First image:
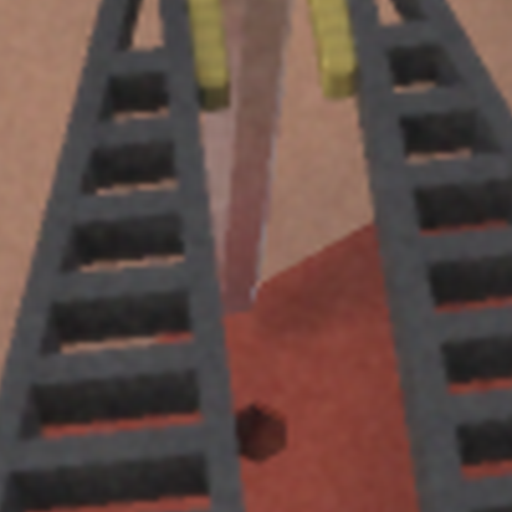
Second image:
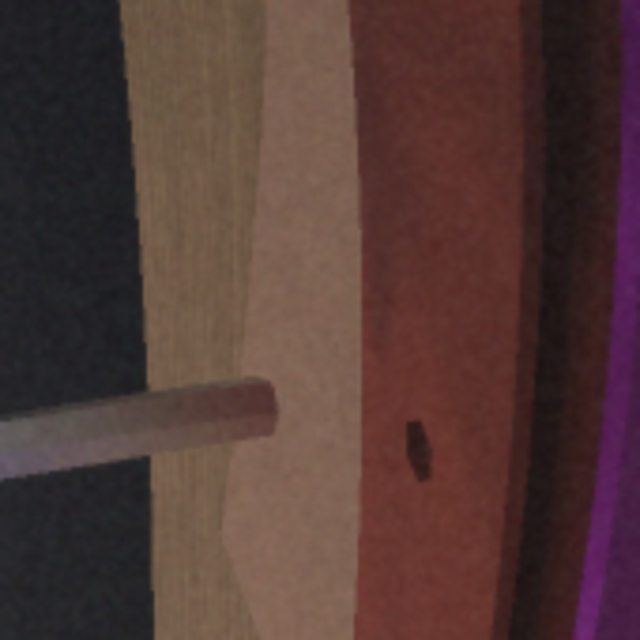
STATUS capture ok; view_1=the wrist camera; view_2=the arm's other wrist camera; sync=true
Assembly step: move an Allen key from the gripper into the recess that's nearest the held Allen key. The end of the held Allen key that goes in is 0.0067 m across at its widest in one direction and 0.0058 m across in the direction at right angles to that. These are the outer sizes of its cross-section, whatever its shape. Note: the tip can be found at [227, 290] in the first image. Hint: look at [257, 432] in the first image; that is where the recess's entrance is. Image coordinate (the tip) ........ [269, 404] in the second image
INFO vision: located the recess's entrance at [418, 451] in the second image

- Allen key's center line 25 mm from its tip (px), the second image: [45, 439]
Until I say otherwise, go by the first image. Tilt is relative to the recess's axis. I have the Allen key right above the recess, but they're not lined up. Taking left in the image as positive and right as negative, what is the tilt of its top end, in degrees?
-4°
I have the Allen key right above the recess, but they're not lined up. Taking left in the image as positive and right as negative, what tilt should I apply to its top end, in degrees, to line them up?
4°
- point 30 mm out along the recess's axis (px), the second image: [147, 502]
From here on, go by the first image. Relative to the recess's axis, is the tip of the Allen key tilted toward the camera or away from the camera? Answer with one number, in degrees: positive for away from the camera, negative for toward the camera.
+1
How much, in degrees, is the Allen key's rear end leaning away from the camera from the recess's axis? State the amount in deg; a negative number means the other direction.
-1
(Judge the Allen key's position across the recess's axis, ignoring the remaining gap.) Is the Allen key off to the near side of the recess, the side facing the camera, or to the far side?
far
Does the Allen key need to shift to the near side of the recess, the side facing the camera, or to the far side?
near
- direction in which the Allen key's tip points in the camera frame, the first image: [-0.03, 0.53, 0.85]
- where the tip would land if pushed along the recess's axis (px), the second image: [379, 384]
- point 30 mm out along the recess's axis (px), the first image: [253, 306]
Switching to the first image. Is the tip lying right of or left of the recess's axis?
left
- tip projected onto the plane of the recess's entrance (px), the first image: [230, 345]
